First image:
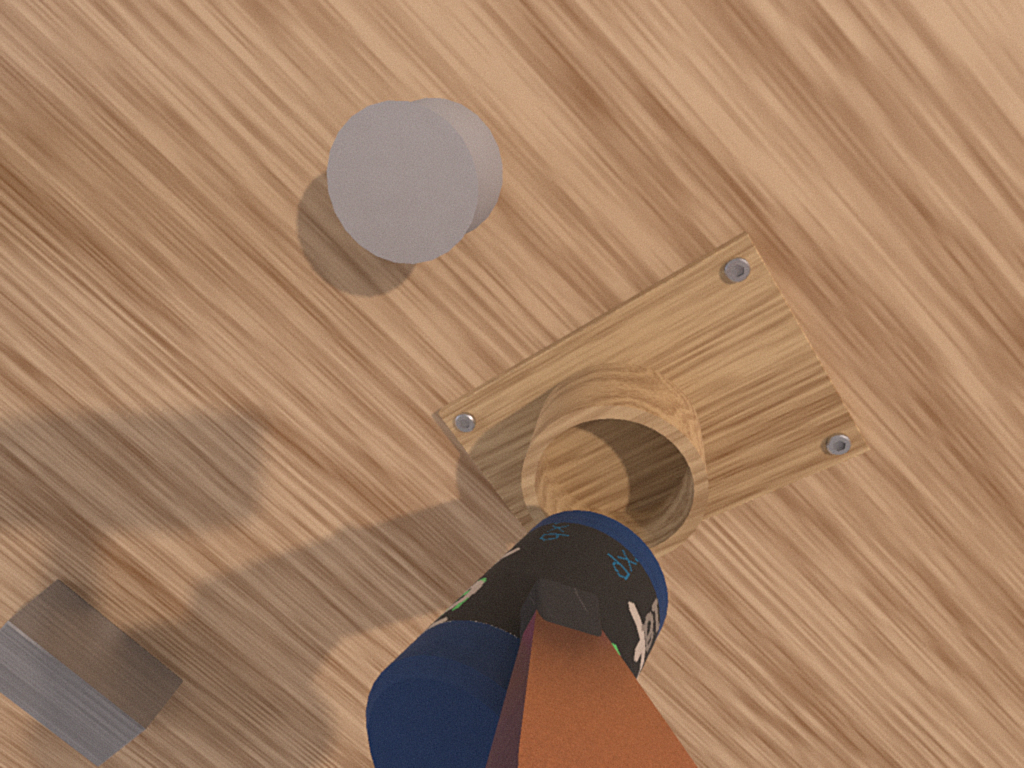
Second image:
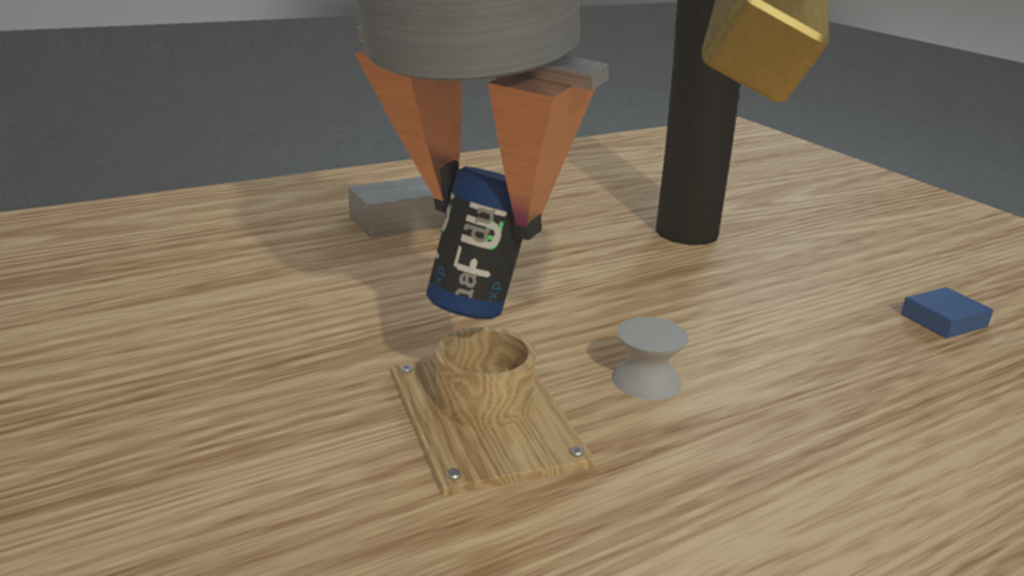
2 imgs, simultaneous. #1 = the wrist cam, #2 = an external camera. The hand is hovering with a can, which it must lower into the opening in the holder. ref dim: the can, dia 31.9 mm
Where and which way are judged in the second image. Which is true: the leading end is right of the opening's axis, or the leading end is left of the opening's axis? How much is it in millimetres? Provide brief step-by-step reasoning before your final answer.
Leading end at (462, 307), opening at (486, 351)
Gap along the axis ≈ 16.9 mm
Pushed straight in, it lands at (461, 343)
Its miss has a component of 24.7 px left
Scale that way ≈ 2.43 px/mm
Offset = 24.7 / 2.43 = 10.2 mm
Final answer: 10.2 mm left

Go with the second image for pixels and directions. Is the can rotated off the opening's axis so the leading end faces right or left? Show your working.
Leading end at (462, 307)
50 mm back along its center line: (494, 188)
If it were straight, that would be at (465, 191)
The difference has a component of 29.3 px right
At about 2.58 px/mm, that's 29.3 / 2.58 = 11.4 mm
Its back end leans asin(11.4 / 50) = 13° that way, so its leading end points left
Final answer: Left

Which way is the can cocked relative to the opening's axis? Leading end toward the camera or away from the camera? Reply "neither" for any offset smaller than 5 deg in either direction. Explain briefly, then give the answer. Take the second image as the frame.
If it were straight, the can would be seen about 62° from end-on
It's seen about 76° from end-on
Its back end leans 76 - 62 = 14° away from the camera, so its leading end points toward the camera
Final answer: Toward

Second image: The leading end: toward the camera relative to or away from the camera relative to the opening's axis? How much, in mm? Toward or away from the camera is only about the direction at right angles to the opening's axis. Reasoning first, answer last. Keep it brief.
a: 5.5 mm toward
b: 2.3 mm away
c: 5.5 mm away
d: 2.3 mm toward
The second image: leading end at (462, 307), opening at (486, 351)
The first image: leading end at (593, 579), opening at (612, 489)
Let g be the gap along the axis, d the offset away from the second image's camera, and s the offset to the right in the second image
s ≈ -10.2 mm
In the second image it looks 17.3 mm out along the axis: 0.86 g + 0.51 d + 0.01 s = 17.3
In the first image it looks -2.1 mm across the axis (right is positive): -0.95 d - 0.31 s = -2.1
Solving: g = 17.0 mm, d = 5.5 mm
Final answer: c
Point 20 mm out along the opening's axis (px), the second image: (488, 307)
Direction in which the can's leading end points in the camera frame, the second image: [-0.27, 0.94, 0.21]
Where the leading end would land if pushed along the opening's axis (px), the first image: (599, 530)

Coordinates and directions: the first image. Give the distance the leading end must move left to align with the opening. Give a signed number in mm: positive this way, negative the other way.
-2.0

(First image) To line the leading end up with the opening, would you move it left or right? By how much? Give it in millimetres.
2.0 mm right
